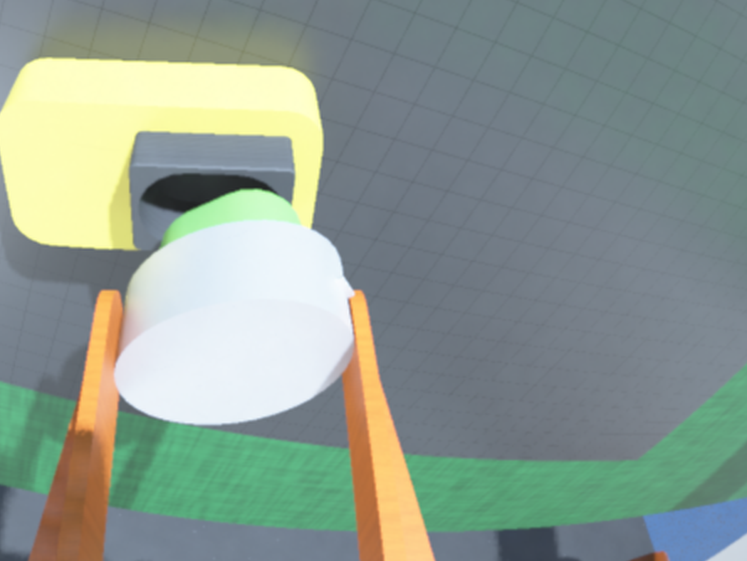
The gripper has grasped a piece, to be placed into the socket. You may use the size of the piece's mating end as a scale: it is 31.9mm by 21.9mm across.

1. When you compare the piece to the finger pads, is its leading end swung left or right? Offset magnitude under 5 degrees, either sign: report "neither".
neither
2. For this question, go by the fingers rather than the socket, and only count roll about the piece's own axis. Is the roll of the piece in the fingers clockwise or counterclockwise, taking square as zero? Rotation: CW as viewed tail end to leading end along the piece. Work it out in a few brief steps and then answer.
Across its leading end, its midline runs from [173, 259] to [292, 209]
Square in the fingers, that would run from [163, 235] to [299, 235]
So it's rolled about 29° counterclockwise
So: Counterclockwise
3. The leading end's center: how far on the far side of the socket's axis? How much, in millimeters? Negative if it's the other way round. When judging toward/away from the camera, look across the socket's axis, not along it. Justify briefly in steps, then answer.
Leading end at [231, 236], socket at [211, 213]
Gap along the axis ≈ 7.4 mm
Pushed straight in, it lands at [231, 213]
Its miss has a component of 0.4 px closer to the camera
Scale that way ≈ 3.24 px/mm
Offset = 0.4 / 3.24 = 0.1 mm
So: -0.1
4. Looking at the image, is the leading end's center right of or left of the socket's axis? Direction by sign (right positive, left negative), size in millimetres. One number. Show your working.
Leading end at [231, 236], socket at [211, 213]
Gap along the axis ≈ 7.4 mm
Pushed straight in, it lands at [231, 213]
Its miss has a component of 20.3 px right
Scale that way ≈ 4.41 px/mm
Offset = 20.3 / 4.41 = 4.6 mm
So: 4.6
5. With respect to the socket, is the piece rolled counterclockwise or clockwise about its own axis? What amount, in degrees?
32 degrees counterclockwise
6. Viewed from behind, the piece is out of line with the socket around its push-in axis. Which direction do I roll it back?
Clockwise
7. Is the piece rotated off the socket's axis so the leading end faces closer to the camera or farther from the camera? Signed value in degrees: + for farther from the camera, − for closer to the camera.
3
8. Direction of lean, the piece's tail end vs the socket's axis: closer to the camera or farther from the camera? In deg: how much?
3 degrees closer
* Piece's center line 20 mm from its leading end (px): [231, 302]
